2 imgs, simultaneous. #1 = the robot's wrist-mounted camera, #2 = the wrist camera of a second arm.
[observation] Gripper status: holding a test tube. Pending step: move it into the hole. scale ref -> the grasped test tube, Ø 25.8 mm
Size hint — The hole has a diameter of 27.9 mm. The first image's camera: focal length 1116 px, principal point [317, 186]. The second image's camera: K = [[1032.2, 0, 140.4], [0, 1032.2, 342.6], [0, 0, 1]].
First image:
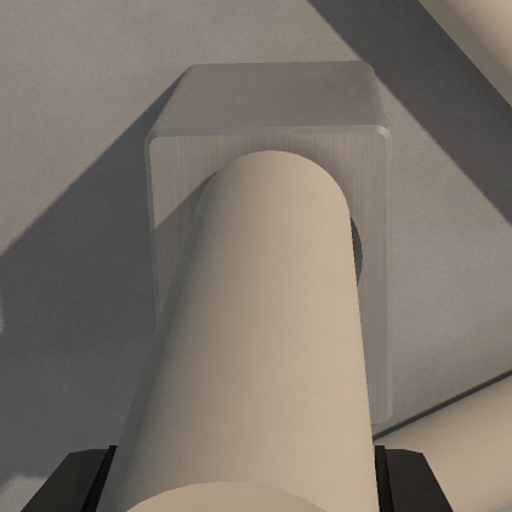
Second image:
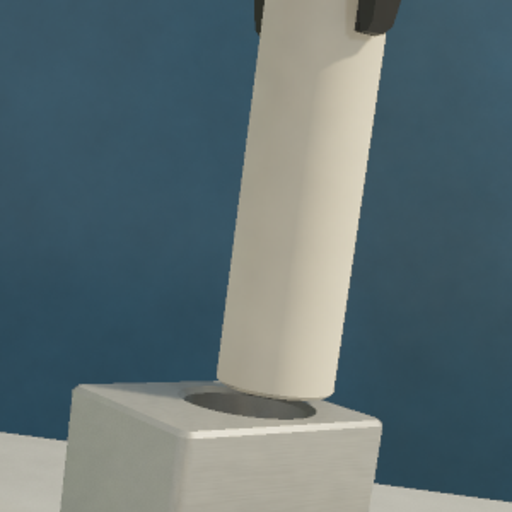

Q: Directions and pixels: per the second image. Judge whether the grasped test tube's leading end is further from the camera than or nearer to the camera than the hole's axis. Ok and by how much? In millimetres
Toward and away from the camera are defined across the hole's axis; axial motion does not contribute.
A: 4.8 mm further
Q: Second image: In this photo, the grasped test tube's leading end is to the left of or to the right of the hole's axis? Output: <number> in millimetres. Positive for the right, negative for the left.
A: 5.5
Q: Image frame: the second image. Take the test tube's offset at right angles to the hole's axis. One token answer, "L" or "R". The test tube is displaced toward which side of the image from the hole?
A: R
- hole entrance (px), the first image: [273, 258]
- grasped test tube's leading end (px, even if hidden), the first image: [272, 223]
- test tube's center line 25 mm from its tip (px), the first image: [266, 278]
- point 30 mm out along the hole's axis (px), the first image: [265, 330]
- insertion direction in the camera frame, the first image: [0.00, -0.29, 0.96]
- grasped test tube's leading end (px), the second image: [273, 388]
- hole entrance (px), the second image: [246, 401]
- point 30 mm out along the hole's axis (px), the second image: [265, 265]
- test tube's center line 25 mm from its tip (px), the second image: [289, 276]
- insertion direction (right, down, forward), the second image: [-0.11, 0.98, 0.15]
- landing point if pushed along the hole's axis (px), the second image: [272, 401]
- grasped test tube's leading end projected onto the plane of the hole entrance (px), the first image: [273, 218]
